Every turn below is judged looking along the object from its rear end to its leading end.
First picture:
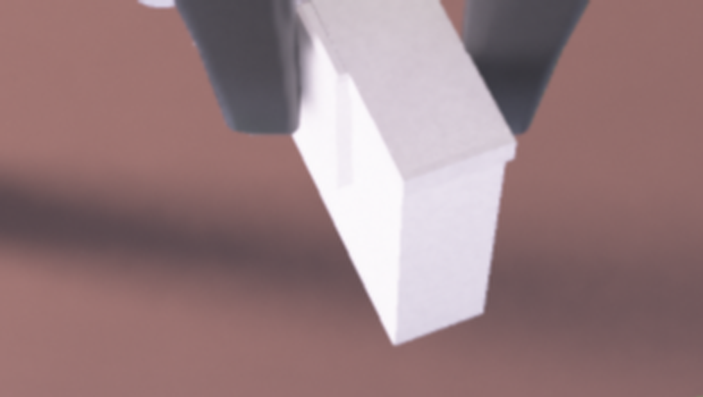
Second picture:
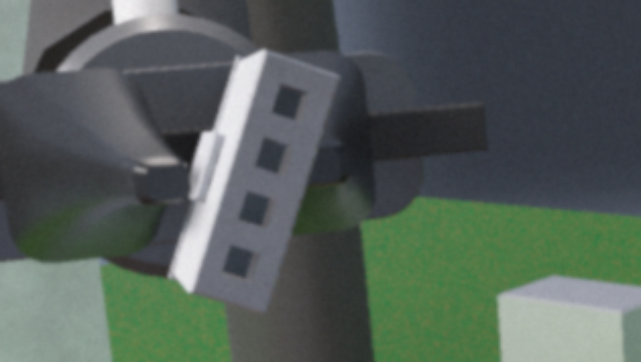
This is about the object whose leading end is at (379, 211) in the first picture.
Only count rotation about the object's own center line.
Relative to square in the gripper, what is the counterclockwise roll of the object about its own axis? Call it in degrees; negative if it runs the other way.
+24

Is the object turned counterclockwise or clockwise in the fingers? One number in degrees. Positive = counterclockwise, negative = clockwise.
+24
